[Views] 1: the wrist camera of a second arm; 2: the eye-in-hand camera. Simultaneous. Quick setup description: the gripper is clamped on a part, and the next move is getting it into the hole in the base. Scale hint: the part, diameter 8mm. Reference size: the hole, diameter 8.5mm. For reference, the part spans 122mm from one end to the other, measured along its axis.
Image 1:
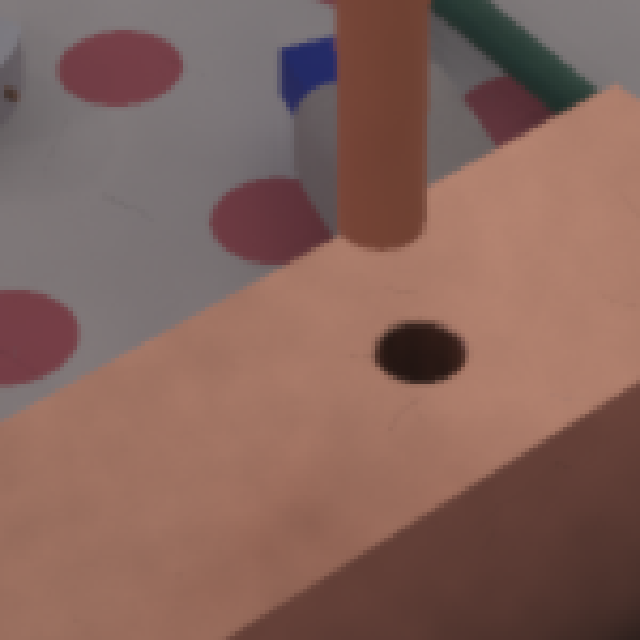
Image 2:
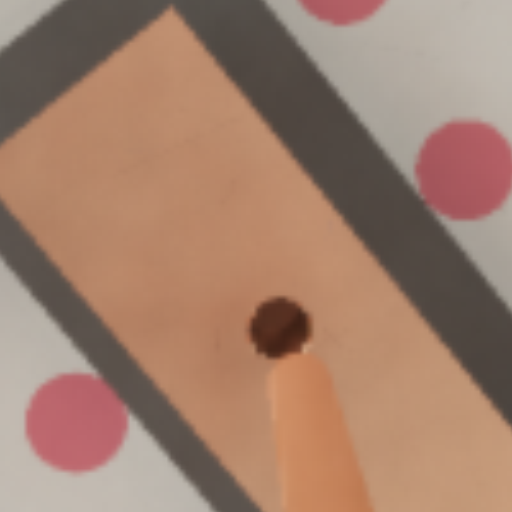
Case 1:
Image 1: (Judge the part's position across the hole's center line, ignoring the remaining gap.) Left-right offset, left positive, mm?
3.8 mm

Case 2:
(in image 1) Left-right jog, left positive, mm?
-3.8 mm

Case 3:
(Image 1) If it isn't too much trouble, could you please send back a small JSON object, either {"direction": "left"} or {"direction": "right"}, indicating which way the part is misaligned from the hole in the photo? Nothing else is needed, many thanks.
{"direction": "left"}

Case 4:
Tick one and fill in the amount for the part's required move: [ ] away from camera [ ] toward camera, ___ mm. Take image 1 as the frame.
Away from camera, 1.7 mm

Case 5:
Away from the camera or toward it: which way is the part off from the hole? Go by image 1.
toward
